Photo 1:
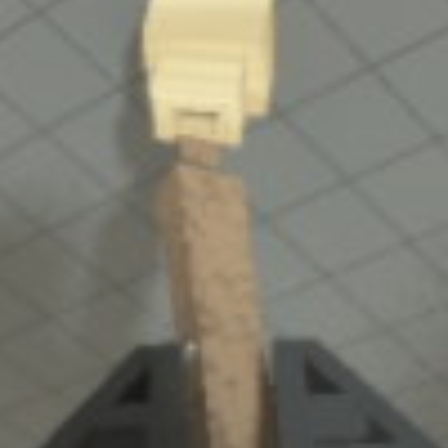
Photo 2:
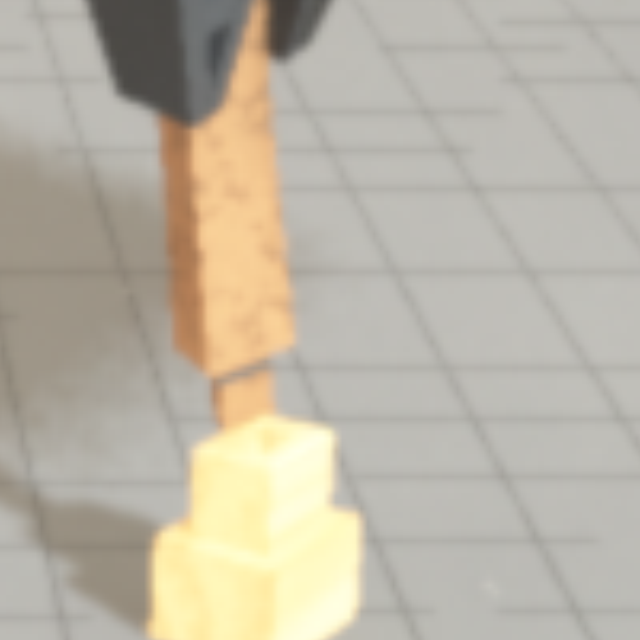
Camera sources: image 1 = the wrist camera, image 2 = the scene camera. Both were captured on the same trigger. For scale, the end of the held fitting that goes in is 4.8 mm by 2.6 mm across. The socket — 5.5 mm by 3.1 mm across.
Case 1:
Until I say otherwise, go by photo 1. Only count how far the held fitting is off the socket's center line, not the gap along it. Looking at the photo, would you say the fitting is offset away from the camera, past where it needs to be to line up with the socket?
Yes

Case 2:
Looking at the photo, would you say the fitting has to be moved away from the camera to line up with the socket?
No

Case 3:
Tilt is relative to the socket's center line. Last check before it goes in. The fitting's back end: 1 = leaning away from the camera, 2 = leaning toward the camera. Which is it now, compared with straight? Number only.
2

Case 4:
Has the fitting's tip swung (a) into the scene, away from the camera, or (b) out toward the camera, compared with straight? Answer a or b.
a

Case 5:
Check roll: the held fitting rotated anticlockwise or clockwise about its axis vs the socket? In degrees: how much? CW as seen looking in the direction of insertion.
Can't tell exactly from this view: probably between 33° clockwise and 1° clockwise. I'd look again from closer, or from another side.
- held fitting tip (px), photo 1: [193, 144]
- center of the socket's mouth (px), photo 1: [194, 122]
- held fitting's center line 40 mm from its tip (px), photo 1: [231, 441]
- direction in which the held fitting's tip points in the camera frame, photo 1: [-0.14, -0.78, 0.61]
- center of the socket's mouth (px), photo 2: [263, 438]
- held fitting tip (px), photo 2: [240, 416]
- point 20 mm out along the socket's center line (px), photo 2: [277, 199]
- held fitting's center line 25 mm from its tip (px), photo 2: [216, 143]
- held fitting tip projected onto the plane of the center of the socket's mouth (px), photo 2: [239, 431]
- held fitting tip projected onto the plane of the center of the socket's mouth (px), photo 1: [194, 136]
